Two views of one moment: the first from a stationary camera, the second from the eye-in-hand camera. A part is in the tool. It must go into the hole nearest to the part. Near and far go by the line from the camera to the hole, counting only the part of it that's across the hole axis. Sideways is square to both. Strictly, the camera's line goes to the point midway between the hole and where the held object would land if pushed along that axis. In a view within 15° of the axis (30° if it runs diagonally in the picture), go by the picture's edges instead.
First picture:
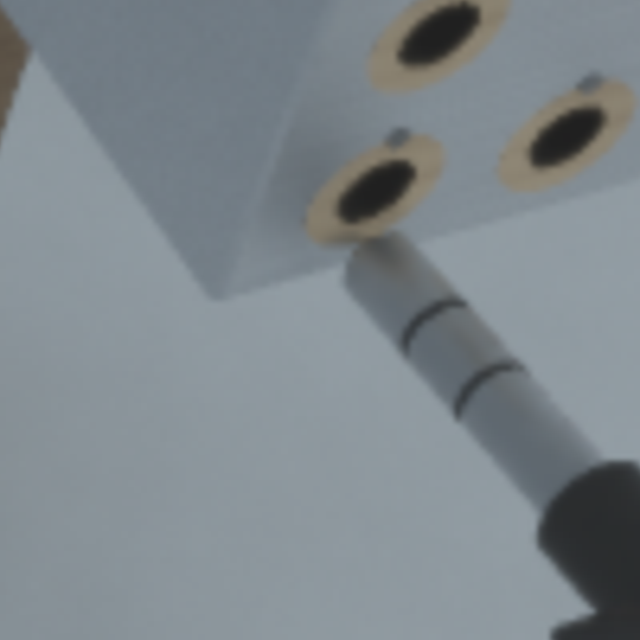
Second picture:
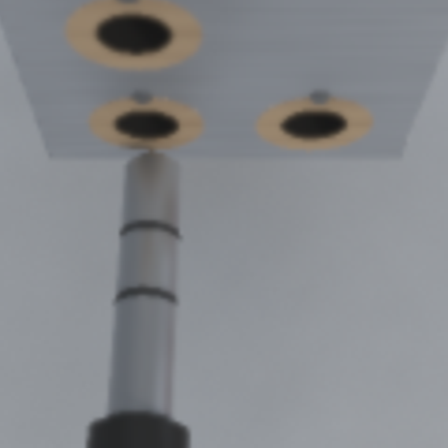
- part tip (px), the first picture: (371, 256)
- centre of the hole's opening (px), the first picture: (375, 191)
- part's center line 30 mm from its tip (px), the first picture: (592, 509)
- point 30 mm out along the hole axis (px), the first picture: (588, 480)
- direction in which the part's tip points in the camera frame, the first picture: [-0.40, -0.63, 0.67]
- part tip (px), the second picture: (154, 163)
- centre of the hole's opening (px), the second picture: (146, 124)
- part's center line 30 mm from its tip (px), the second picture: (138, 430)
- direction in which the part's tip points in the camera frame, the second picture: [0.03, -0.85, 0.52]
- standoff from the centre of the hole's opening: 1.6 mm
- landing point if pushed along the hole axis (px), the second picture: (154, 149)
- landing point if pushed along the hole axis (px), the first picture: (360, 241)

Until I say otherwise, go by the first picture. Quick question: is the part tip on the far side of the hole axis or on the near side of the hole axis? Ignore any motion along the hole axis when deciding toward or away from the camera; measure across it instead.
far side

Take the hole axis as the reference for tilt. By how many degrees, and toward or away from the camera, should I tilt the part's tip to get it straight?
7 degrees, toward the camera.

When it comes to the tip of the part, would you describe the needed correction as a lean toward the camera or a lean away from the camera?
Toward

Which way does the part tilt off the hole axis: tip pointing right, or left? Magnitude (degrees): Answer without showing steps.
left, 4°

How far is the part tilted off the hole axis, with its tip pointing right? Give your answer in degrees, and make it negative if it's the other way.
-4

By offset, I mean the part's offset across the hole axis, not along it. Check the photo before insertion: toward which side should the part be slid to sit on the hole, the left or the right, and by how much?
The right, 3.2 mm

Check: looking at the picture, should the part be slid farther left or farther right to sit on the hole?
Farther right

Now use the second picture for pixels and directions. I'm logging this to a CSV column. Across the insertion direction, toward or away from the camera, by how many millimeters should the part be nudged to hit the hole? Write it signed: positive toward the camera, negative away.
5.9

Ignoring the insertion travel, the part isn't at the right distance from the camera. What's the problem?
It's too far from the camera.
